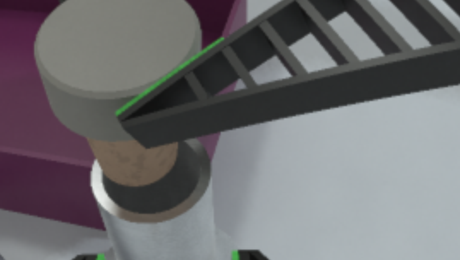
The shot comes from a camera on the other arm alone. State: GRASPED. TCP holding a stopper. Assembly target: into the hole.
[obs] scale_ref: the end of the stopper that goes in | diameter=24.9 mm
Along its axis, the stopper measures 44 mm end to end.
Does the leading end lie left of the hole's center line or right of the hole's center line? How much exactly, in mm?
left, 2.5 mm
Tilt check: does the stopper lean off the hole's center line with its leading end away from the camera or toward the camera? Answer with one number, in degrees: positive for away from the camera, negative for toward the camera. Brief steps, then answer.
If it were straight, the stopper would be seen about 38° from end-on
It's seen about 36° from end-on
Its top leans 38 - 36 = 2° toward the camera, so its leading end points away from the camera
Answer: 2
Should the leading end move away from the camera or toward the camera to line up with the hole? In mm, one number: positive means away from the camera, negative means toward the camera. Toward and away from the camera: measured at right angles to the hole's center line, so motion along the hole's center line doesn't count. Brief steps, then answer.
Leading end at (137, 152), hole at (150, 171)
Gap along the axis ≈ 2.5 mm
Pushed straight in, it lands at (138, 157)
Its miss has a component of 15.7 px away from the camera
Scale that way ≈ 3.06 px/mm
Offset = 15.7 / 3.06 = 5.1 mm
Answer: -5.1
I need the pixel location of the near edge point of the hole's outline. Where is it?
(159, 212)
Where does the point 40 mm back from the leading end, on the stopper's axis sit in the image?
(117, 44)
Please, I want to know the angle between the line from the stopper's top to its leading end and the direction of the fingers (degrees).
67 degrees
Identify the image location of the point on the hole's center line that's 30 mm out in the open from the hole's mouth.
(136, 93)
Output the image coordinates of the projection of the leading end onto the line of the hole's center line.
(149, 165)
